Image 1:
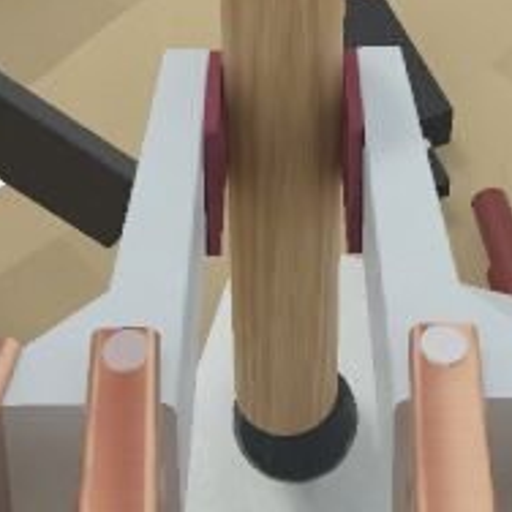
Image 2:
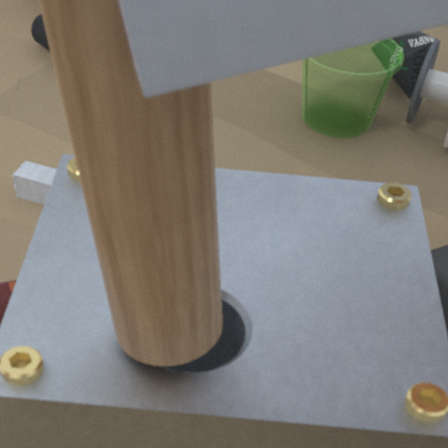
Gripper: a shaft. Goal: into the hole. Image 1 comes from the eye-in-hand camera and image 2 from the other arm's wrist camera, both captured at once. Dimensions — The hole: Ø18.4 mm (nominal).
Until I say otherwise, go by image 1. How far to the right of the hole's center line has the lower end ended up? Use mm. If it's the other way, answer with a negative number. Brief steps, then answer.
Lower end at [286, 384], hole at [295, 415]
Gap along the axis ≈ 2.2 mm
Pushed straight in, it lands at [286, 392]
Its miss has a component of 8.8 px to the left
Scale that way ≈ 6.1 px/mm
Offset = 8.8 / 6.1 = 1.4 mm
So: -1.4
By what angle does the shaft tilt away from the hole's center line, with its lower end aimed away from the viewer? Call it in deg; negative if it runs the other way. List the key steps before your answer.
If it were straight, the shaft would be seen about 30° from end-on
It's seen about 36° from end-on
Its upper end leans 36 - 30 = 6° away from the viewer, so its lower end points toward the viewer
So: -6
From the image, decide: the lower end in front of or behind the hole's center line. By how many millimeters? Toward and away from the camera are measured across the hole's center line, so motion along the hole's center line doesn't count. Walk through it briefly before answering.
Image 1: lower end at [286, 384], hole at [295, 415]
Image 2: lower end at [168, 324], hole at [189, 325]
Let g be the gap along the axis, d the offset away from image 1's camera, and s the offset to the right in image 1
s ≈ -1.5 mm
In image 1 it looks 4.3 mm out along the axis: 0.48 g + 0.88 d + 0.01 s = 4.3
In image 2 it looks -0.1 mm out along the axis: 0.7 g - 0.16 d + 0.7 s = -0.1
Solving: g = 2.2 mm, d = 3.7 mm
So: behind, 3.7 mm
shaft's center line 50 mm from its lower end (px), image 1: [283, 154]
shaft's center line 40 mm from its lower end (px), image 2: [135, 80]
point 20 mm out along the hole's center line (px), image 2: [195, 225]
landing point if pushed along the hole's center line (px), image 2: [168, 334]
